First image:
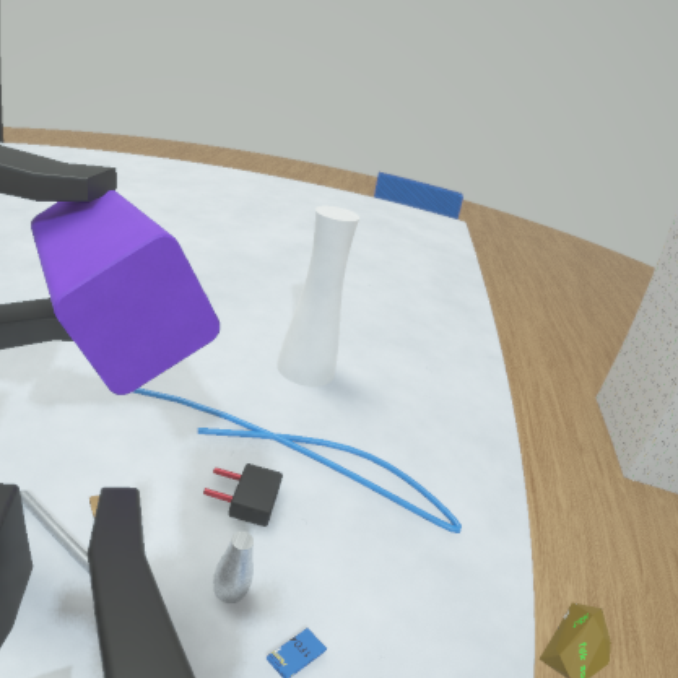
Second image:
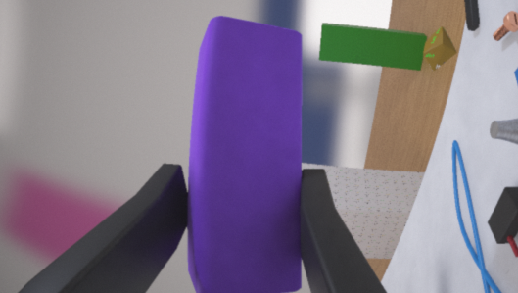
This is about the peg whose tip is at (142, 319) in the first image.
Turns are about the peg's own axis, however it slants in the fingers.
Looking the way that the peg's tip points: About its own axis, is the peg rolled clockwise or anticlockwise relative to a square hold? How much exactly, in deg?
clockwise, 26°
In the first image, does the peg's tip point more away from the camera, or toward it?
toward
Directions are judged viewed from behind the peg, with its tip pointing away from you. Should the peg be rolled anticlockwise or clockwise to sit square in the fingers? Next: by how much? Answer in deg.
anticlockwise, 26°
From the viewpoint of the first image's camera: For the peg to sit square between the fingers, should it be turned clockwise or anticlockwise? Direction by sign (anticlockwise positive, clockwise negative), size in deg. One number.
-26
